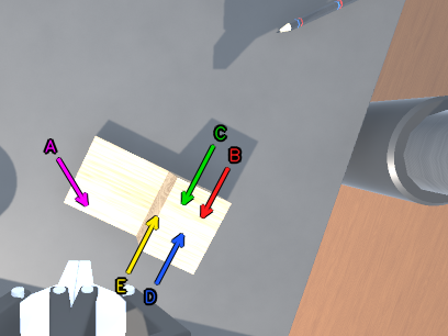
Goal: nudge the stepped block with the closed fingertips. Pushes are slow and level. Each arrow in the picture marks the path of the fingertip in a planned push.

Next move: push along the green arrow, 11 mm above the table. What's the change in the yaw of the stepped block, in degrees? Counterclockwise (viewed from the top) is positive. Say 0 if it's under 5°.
-9
